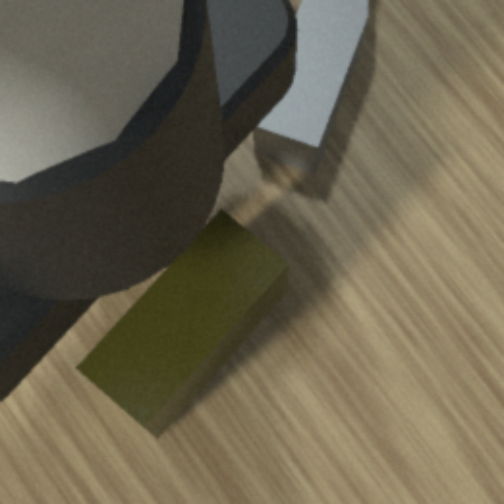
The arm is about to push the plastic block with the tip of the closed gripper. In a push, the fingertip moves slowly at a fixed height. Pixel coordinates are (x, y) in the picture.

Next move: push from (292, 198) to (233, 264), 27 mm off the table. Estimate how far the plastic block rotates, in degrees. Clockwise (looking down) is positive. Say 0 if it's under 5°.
0
